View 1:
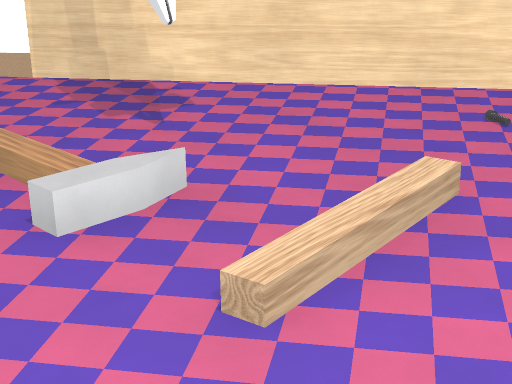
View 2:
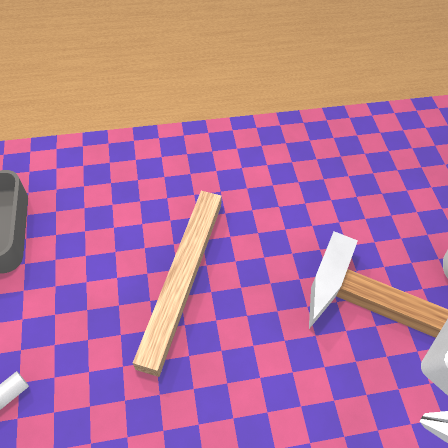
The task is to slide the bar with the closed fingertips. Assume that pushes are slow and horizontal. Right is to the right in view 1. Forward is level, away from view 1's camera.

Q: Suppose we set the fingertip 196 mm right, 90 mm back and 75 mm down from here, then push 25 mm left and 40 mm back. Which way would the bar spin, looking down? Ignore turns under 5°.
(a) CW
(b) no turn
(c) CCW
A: b
